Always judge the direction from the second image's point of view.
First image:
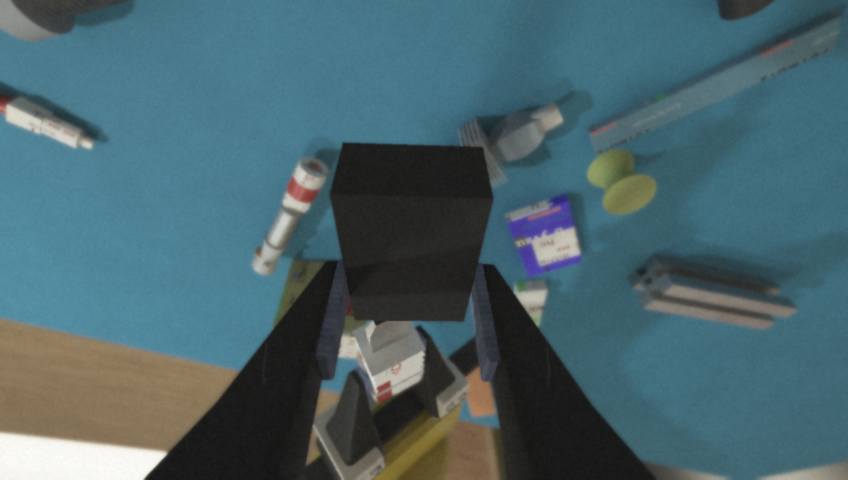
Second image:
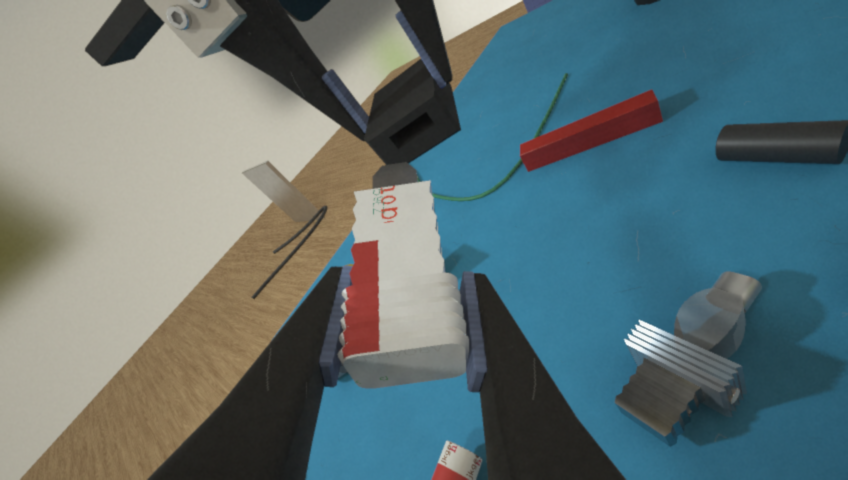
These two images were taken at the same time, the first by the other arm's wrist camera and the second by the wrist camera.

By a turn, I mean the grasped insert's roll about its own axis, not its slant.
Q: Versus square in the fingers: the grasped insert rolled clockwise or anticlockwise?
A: Anticlockwise
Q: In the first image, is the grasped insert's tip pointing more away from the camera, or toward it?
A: Toward
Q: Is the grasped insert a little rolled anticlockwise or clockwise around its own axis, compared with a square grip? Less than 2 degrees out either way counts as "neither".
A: Anticlockwise
